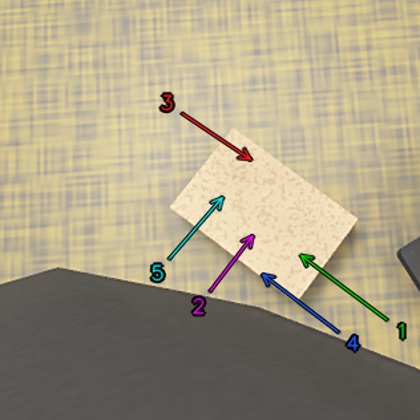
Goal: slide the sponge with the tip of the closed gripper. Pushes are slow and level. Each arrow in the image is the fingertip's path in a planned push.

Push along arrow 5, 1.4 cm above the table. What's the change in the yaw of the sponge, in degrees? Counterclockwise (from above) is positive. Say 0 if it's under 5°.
-33
